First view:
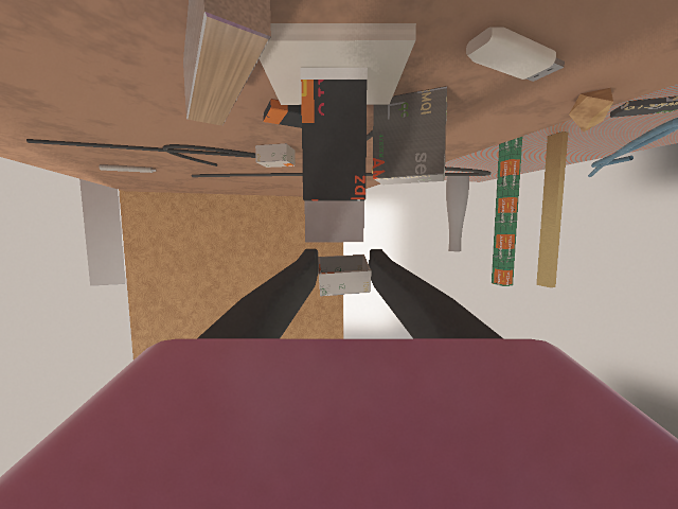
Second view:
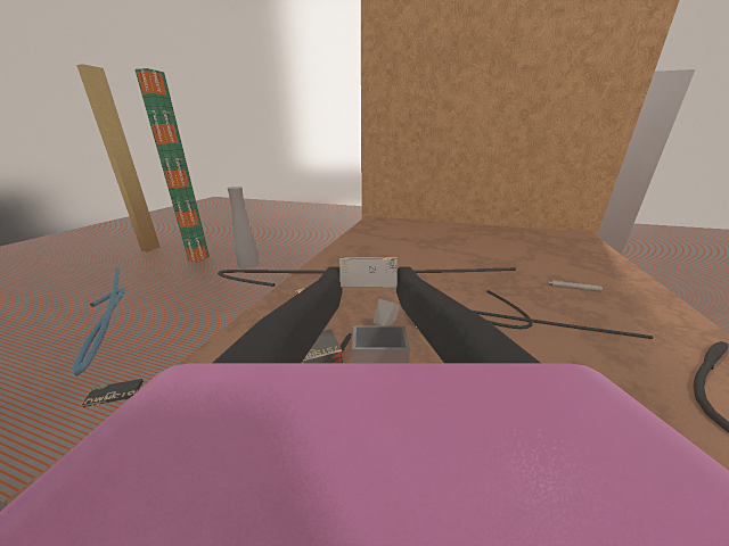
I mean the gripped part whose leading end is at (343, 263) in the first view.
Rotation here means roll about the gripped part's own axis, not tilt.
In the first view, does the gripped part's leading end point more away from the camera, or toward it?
toward

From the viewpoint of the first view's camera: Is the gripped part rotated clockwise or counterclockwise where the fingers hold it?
counterclockwise

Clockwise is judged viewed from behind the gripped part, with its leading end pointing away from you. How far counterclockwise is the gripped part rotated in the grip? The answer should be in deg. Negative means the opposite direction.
-6
